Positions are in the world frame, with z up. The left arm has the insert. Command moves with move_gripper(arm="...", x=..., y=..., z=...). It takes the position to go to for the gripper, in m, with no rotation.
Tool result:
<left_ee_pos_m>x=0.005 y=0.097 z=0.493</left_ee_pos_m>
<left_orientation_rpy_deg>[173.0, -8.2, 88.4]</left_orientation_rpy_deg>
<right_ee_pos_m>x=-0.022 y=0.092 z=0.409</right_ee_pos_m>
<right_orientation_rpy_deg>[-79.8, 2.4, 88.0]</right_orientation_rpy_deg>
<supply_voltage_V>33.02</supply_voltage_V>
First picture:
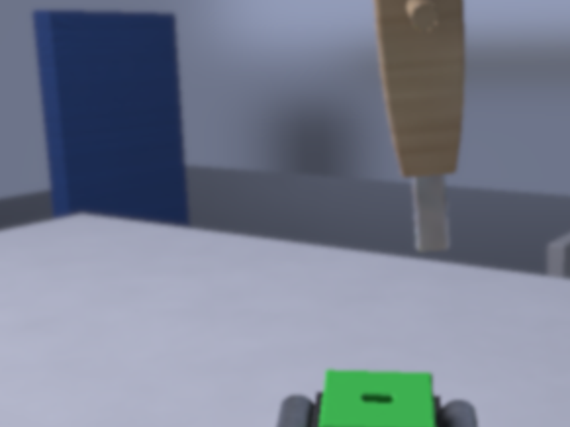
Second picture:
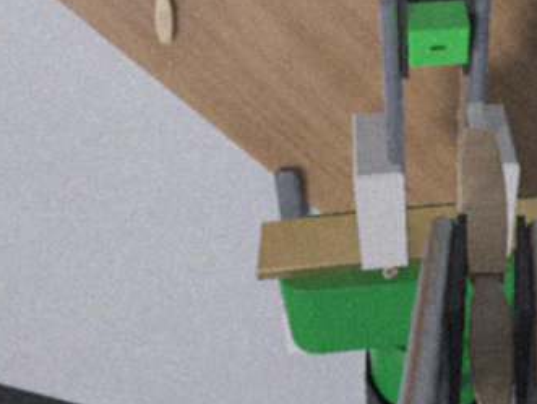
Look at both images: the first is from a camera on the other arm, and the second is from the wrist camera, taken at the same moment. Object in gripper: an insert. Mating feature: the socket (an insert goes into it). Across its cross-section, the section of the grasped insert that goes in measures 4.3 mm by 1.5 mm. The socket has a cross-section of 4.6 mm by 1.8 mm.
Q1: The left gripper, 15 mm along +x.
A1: move_gripper(arm="left", x=0.020, y=0.097, z=0.493)
